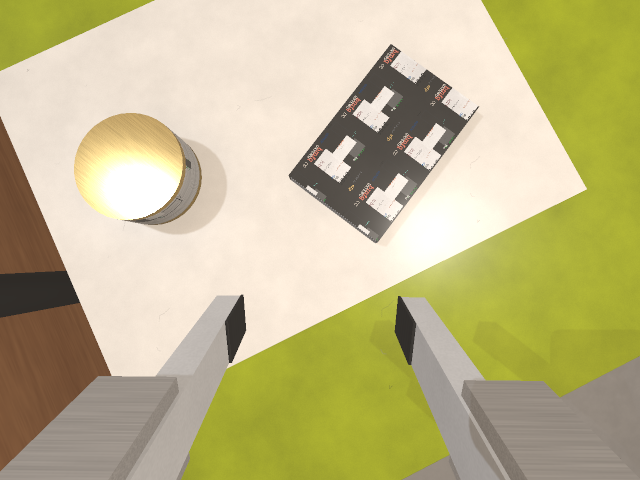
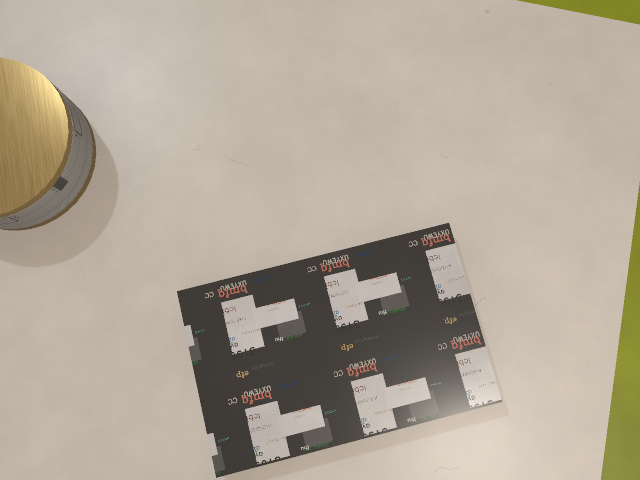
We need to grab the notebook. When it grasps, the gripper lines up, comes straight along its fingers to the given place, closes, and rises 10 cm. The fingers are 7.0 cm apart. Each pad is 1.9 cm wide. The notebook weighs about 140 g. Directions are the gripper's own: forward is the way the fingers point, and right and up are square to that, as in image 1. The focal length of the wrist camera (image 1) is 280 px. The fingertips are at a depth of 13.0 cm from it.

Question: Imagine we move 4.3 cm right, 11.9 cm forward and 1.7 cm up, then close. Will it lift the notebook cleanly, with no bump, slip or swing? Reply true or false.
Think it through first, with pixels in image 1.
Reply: Open fingertips: (330, 221) and (412, 221)
Their height above the table: 1.1 cm
Way in: clear.
The fingers overlap it by 0.5 cm from their tips.
They meet a corner or a slope.
That's too steep for friction to hold.
Answer: false
